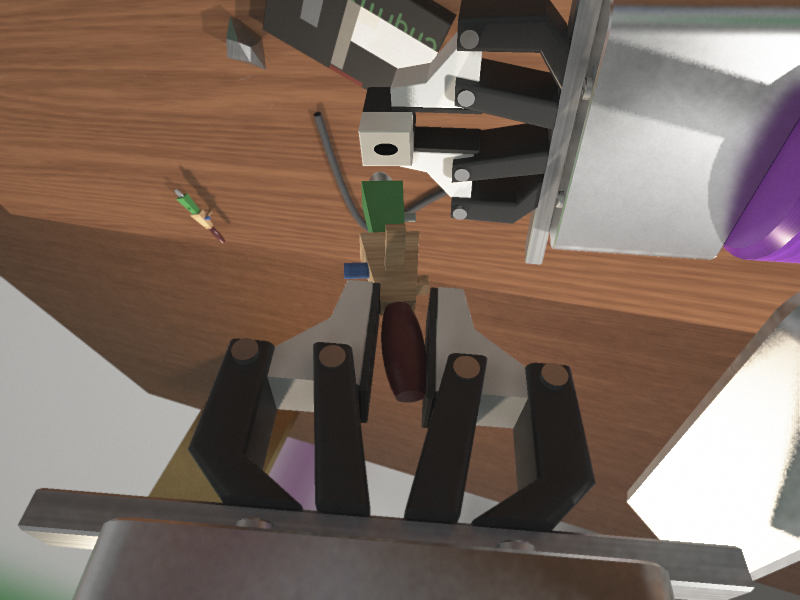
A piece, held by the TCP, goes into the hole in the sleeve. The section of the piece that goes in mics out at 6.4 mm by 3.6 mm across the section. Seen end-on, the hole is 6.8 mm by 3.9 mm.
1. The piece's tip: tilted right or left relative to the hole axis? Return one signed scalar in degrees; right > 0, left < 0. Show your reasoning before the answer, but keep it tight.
Tip at (379, 174)
50 mm back along its center line: (397, 307)
If it were straight, that would be at (357, 318)
The difference has a component of 37.5 px right
At about 4.78 px/mm, that's 37.5 / 4.78 = 7.8 mm
Its tail end leans asin(7.8 / 50) = 9° that way, so its tip points left
Final answer: -9

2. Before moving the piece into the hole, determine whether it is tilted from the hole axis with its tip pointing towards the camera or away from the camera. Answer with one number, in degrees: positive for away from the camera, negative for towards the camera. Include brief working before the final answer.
Tip at (379, 174)
50 mm back along its center line: (397, 307)
If it were straight, that would be at (357, 318)
The difference has a component of 13.8 px towards the camera
At about 2.96 px/mm, that's 13.8 / 2.96 = 4.7 mm
Its tail end leans asin(4.7 / 50) = 5° that way, so its tip points away from the camera
Final answer: 5

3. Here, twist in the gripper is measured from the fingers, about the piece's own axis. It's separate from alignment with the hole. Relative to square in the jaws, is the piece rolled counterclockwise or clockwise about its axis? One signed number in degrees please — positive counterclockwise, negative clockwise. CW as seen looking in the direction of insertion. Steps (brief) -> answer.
Across its tip, its midline runs from (373, 174) to (385, 174)
Square in the fingers, that would run from (373, 174) to (385, 174)
So it's rolled about 0°
Final answer: 0

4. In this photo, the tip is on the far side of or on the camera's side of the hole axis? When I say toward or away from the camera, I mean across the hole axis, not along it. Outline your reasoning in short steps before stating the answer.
Tip at (379, 174), hole at (385, 149)
Gap along the axis ≈ 6.7 mm
Pushed straight in, it lands at (381, 160)
Its miss has a component of 11.4 px away from the camera
Scale that way ≈ 3.05 px/mm
Offset = 11.4 / 3.05 = 3.7 mm
Final answer: far side
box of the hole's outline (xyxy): [373, 143, 397, 155]
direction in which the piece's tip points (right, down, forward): [-0.10, -0.72, 0.69]
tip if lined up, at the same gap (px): (383, 163)
